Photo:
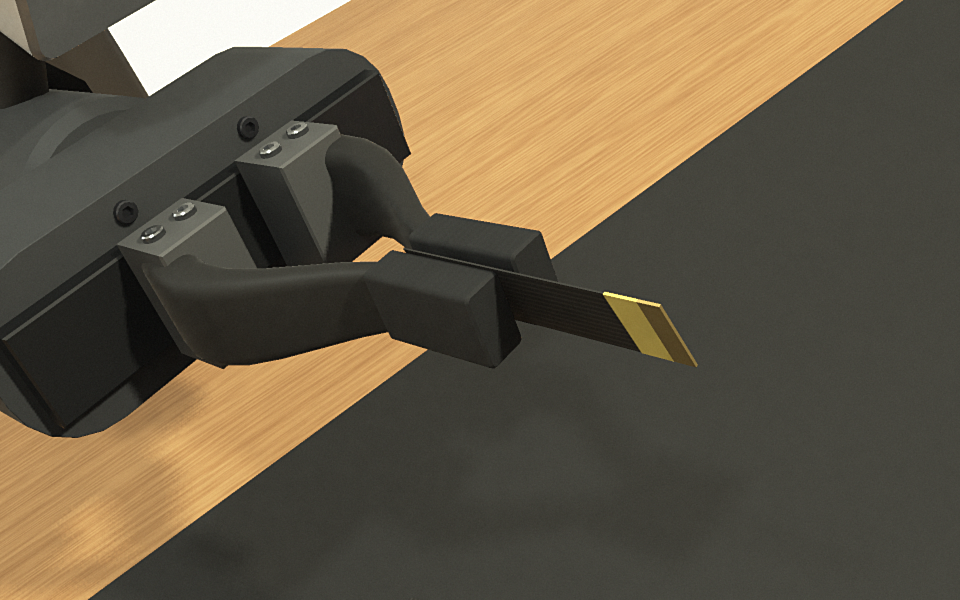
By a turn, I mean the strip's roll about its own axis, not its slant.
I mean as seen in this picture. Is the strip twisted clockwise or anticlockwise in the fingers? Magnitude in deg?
16° anticlockwise
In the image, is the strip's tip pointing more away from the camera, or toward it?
toward
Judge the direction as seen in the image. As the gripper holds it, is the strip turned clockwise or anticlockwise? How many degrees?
16° anticlockwise
